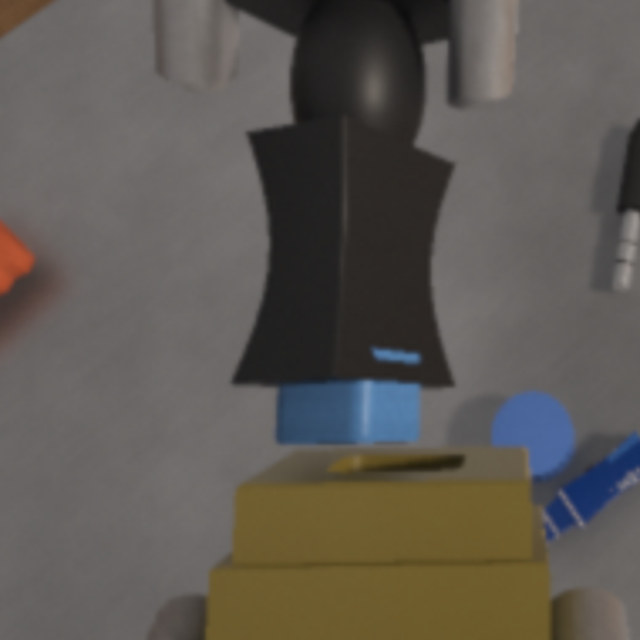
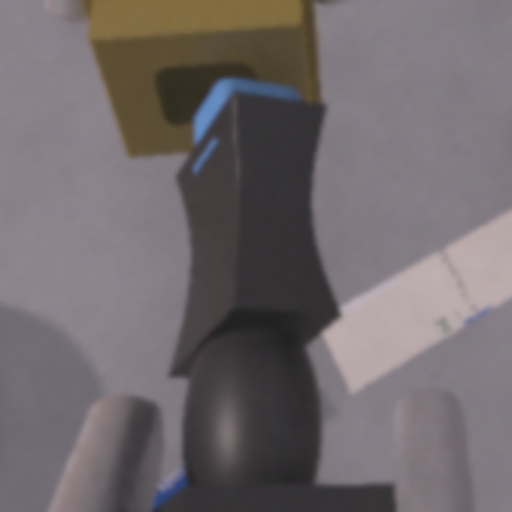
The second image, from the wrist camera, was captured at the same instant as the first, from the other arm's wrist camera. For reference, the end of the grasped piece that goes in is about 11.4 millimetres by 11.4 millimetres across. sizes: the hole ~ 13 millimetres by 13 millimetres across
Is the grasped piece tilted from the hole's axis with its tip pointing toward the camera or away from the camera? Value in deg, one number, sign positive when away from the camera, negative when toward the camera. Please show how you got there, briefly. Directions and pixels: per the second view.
If it were straight, the grasped piece would be seen about 53° from end-on
It's seen about 60° from end-on
Its rear end leans 60 - 53 = 7° away from the camera, so its tip points toward the camera
Final answer: -7
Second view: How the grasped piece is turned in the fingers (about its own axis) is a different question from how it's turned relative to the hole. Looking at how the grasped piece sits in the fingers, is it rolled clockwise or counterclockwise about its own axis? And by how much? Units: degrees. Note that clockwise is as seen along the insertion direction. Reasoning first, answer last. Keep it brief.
Across its tip, its midline runs from (207,98) to (286,110)
Square in the fingers, that would run from (205,108) to (289,100)
So it's rolled about 27° clockwise
Final answer: 27° clockwise
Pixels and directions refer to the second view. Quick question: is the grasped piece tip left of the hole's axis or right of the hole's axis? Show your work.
Tip at (247,104), hole at (208,95)
Gap along the axis ≈ 1.9 mm
Pushed straight in, it lands at (247,92)
Its miss has a component of 38.8 px right
Scale that way ≈ 7.74 px/mm
Offset = 38.8 / 7.74 = 5.0 mm
Final answer: right
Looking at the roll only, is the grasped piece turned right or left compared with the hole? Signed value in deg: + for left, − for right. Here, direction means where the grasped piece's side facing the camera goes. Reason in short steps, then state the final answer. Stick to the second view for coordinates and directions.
Across its tip, its midline runs from (207,98) to (286,110)
Matched to the hole, that would run from (205,107) to (289,100)
So it's rolled about 26° right
Final answer: -26
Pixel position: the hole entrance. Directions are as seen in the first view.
(399,462)
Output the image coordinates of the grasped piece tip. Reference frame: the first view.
(348,443)
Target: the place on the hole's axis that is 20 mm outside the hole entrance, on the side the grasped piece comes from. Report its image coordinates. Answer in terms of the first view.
(402,259)
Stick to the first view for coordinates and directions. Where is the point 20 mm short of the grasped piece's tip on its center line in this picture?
(354,243)
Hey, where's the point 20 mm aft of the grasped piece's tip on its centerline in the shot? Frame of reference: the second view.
(249,255)
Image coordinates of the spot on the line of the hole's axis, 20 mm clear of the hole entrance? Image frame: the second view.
(202,235)
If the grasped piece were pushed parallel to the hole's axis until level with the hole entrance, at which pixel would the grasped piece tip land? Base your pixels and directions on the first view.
(347,463)
